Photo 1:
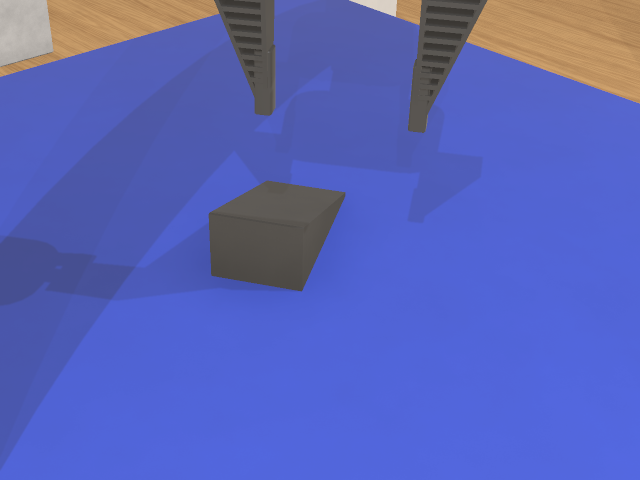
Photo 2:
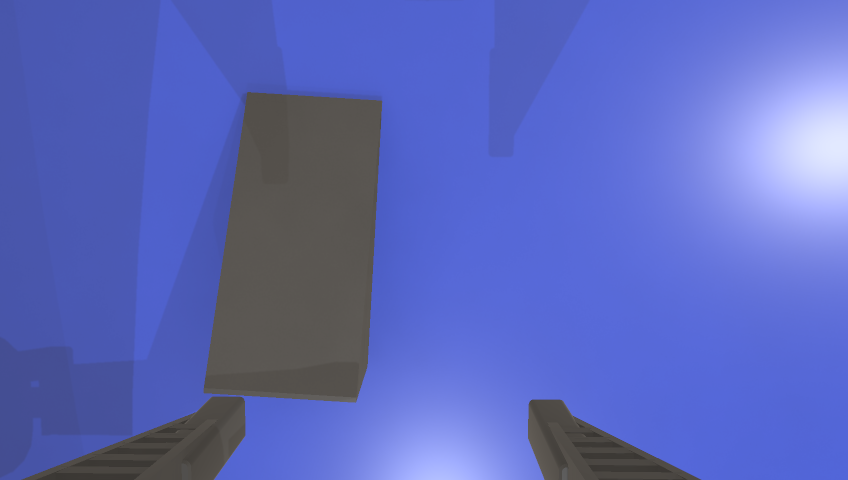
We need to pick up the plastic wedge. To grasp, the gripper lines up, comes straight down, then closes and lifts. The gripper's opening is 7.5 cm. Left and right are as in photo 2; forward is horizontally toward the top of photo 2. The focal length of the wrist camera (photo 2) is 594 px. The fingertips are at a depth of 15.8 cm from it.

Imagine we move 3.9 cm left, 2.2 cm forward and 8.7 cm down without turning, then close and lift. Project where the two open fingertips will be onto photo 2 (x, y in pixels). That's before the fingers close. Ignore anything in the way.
(213, 281) and (397, 282)

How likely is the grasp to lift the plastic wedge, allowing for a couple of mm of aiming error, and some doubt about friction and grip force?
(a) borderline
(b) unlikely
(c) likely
c

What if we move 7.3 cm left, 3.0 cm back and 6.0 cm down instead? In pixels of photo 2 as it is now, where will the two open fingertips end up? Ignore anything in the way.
(101, 431) and (302, 433)

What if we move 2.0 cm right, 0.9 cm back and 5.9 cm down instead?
(349, 376) and (554, 378)

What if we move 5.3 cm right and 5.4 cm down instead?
(439, 358) and (650, 360)

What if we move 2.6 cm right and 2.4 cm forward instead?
(342, 328) and (628, 330)

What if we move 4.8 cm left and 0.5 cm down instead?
(75, 409) and (348, 412)

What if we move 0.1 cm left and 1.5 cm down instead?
(256, 396) and (514, 399)

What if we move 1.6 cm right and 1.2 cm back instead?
(306, 459) and (586, 462)
